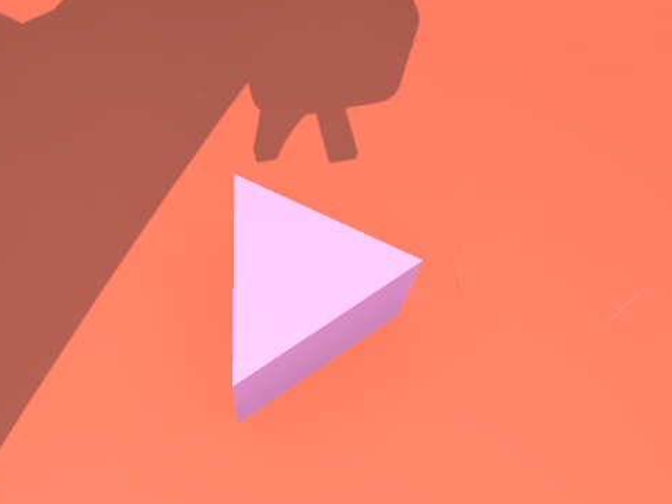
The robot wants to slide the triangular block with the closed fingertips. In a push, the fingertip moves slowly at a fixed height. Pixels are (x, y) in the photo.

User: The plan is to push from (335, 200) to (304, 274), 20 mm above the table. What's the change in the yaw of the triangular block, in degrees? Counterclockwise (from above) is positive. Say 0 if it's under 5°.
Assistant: 0
